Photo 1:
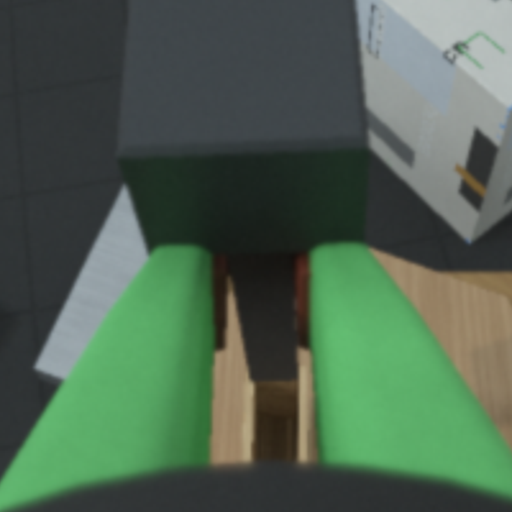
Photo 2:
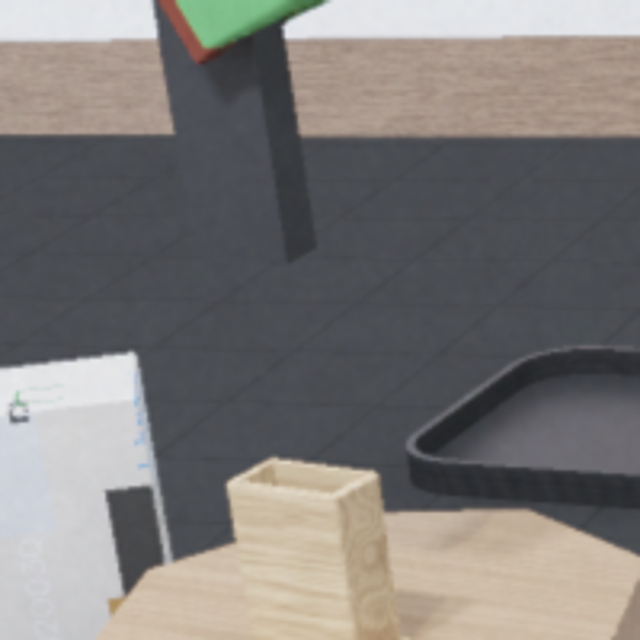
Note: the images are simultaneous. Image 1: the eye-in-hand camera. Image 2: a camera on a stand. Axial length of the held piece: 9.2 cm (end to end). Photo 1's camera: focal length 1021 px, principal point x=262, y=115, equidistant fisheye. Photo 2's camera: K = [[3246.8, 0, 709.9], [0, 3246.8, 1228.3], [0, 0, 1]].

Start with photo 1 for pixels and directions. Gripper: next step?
Roll the held piece 2° clockwise, as seen from its top. Shift the held piece 3 mm toward the viewer. Then slide it straight in.
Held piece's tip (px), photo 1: x=273, y=331
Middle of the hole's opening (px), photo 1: x=275, y=417
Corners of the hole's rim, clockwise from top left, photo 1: x=253, y=372, x=299, y=373, x=299, y=463, x=250, y=463
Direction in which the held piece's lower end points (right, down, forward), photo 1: [0.05, 0.58, 0.82]
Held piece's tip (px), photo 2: x=255, y=251
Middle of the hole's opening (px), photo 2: x=302, y=477
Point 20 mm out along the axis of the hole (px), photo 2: x=287, y=380
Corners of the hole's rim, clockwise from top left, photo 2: x=238, y=480, x=273, y=462, x=366, y=474, x=332, y=493
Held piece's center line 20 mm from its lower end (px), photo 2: x=239, y=147
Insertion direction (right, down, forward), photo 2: [0.08, 0.84, 0.53]
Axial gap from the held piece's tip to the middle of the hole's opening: 45 mm
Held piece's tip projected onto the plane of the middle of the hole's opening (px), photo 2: x=289, y=476
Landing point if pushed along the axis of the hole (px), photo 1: x=275, y=405
